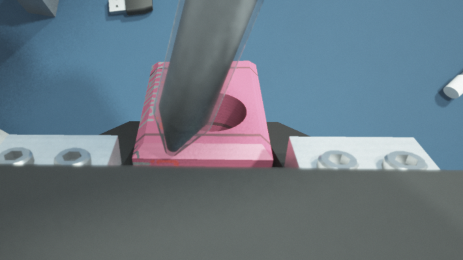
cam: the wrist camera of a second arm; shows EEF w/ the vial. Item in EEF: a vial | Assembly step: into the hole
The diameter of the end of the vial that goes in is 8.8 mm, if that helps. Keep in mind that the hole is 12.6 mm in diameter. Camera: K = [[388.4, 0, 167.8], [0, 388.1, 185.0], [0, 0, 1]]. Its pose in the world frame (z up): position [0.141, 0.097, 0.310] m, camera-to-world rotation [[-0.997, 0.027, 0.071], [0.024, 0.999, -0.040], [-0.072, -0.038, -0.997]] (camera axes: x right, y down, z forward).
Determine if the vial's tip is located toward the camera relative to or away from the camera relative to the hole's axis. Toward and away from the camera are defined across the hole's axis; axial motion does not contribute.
toward
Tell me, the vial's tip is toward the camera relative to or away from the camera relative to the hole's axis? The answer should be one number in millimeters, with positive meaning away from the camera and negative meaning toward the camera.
-12
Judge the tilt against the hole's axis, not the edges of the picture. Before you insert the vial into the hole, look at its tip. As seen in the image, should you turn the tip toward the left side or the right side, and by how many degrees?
The right side, 15 degrees
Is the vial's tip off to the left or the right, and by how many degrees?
The left, 15°
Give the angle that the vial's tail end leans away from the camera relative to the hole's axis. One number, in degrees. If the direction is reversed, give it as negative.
-8
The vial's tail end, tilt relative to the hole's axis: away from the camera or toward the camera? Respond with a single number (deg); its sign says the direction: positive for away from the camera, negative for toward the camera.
-8
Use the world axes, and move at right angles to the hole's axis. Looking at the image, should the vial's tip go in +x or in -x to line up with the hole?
-x
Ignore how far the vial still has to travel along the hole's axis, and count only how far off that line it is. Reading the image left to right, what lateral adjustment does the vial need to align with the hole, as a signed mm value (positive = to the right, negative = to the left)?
+7 mm
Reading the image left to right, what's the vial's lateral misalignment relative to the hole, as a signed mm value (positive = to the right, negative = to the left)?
-7 mm
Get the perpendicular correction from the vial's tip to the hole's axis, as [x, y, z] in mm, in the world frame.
[-7.0, -8.5, -8.3]
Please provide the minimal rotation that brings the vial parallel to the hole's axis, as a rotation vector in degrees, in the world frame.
[8, 11, 10]
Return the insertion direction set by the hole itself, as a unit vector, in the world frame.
[0.02, 0.69, -0.72]
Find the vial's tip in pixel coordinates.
(171, 150)
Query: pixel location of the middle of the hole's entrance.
(211, 110)
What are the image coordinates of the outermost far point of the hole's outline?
(210, 92)
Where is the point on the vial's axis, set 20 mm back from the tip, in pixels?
(207, 40)
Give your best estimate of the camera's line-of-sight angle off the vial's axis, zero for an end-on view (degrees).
44°
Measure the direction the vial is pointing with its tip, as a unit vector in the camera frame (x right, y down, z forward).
[-0.21, 0.59, 0.78]
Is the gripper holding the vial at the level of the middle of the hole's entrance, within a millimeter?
yes
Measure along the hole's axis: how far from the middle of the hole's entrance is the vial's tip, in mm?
0 mm
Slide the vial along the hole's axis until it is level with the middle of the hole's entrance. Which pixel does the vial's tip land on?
(171, 153)
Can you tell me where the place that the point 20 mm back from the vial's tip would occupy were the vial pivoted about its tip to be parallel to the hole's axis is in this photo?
(164, 25)
